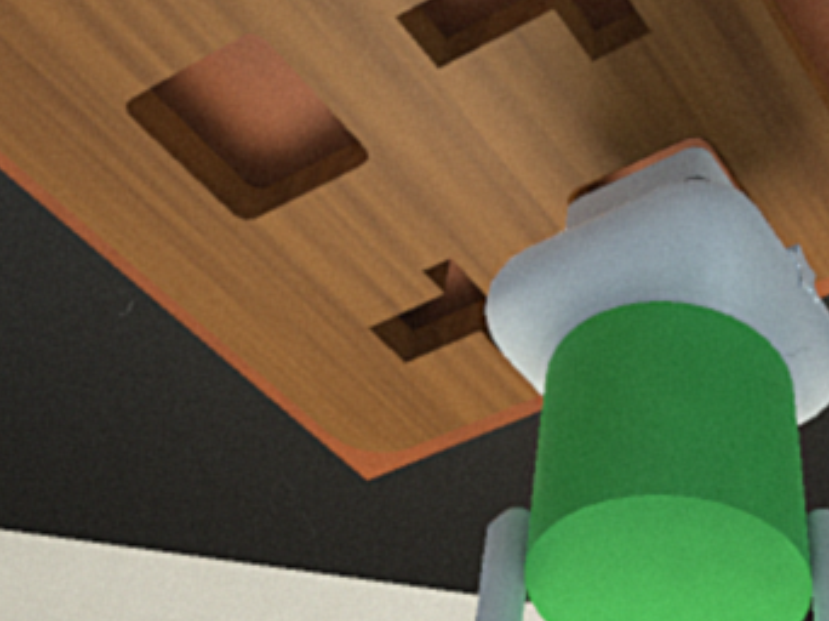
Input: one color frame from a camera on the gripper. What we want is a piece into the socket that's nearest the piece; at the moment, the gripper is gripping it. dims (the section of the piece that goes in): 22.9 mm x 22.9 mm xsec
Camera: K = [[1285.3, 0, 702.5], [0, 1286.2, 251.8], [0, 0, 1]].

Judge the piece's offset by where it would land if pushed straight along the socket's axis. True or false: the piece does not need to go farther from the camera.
False

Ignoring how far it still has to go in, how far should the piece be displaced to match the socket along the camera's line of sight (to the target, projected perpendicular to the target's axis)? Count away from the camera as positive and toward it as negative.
+7.9 mm

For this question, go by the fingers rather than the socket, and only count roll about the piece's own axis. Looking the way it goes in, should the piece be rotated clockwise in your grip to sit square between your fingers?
Yes

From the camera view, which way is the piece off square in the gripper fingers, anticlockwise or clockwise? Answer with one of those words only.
anticlockwise

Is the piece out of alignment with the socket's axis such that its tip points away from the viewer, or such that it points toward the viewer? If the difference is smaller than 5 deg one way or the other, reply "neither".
neither
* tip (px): (672, 225)
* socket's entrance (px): (672, 219)
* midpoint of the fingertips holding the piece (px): (670, 519)
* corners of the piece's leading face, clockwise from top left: (566, 204), (700, 141), (774, 246), (646, 301)
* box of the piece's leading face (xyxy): [566, 141, 774, 301]
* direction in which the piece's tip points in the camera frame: [-0.01, -0.66, 0.75]
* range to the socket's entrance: 19.8 cm
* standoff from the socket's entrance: 10.7 mm
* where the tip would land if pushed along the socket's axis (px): (672, 179)
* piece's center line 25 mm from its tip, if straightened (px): (670, 351)
